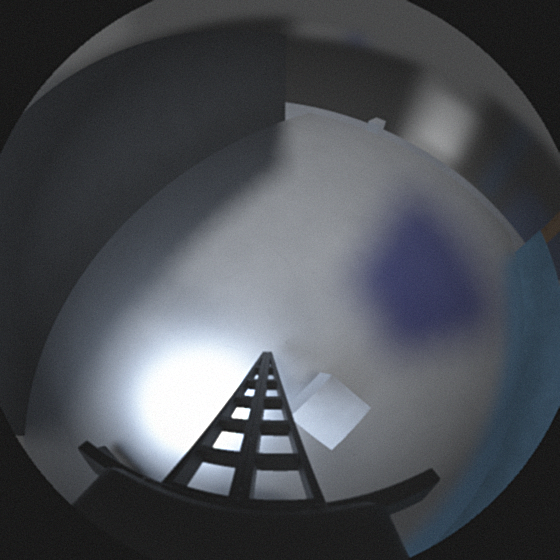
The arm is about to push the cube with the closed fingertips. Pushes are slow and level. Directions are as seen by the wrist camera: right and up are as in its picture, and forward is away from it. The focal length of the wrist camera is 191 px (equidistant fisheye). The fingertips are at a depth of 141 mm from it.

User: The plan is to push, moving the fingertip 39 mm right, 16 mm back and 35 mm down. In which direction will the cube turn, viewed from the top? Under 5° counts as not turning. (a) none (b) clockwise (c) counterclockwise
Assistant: a
